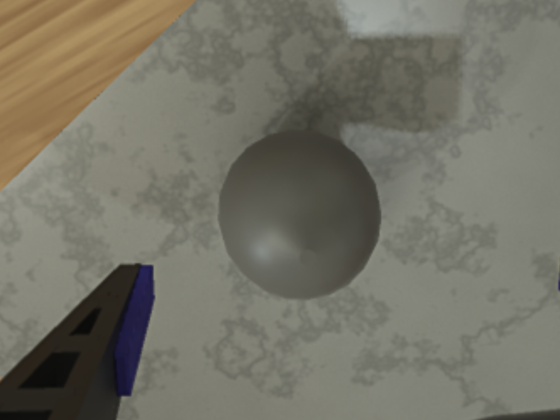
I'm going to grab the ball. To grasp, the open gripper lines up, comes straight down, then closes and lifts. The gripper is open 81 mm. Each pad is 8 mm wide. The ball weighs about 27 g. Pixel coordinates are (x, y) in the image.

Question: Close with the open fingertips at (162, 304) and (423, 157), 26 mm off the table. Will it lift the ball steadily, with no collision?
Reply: Yes
